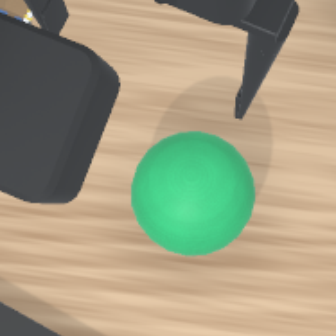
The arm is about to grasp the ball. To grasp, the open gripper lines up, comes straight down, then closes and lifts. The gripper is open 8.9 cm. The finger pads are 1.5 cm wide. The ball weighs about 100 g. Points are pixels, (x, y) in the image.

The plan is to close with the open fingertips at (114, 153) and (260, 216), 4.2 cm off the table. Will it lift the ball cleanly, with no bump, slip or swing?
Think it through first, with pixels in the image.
Way in: clear.
The fingers overlap it by 2.7 cm from their tips.
Width at the pads: 6.7 cm
Once gripped, the pads press on it about 10° from head-on.
Weight: about 100 g
Center of mass: (193, 193), 0.2 cm horizontally from the middle of where it's gripped
The pads can hold that.
Answer: Yes.
